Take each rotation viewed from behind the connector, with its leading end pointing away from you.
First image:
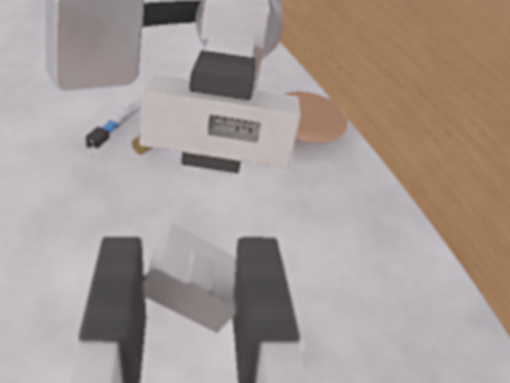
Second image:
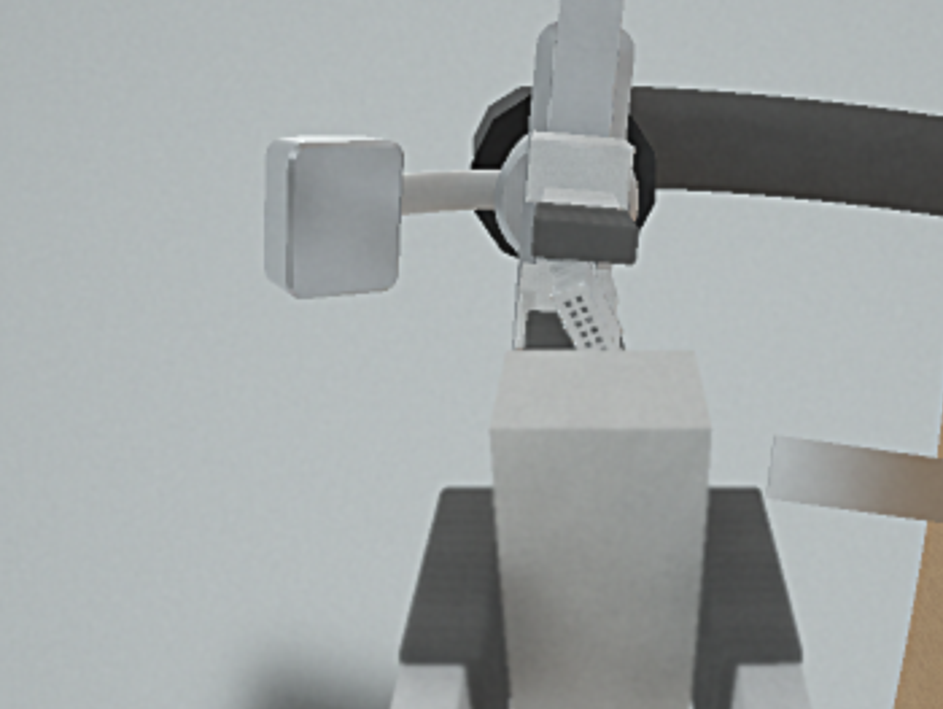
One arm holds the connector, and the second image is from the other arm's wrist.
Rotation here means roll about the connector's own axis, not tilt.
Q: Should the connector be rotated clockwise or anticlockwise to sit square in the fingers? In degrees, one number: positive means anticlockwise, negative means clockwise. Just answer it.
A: 30

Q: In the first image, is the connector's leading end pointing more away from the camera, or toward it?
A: Away

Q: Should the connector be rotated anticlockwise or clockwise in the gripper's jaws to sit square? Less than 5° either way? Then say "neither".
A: Anticlockwise
